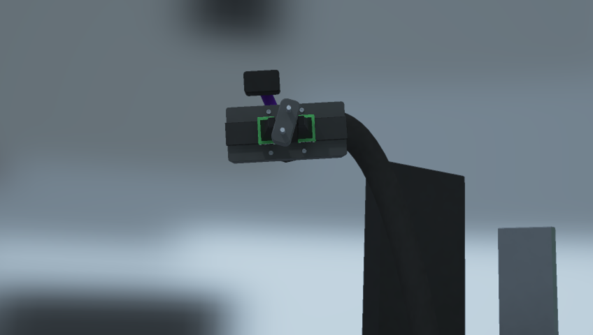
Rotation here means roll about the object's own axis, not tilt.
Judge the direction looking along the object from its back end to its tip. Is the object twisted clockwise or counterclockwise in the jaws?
Counterclockwise
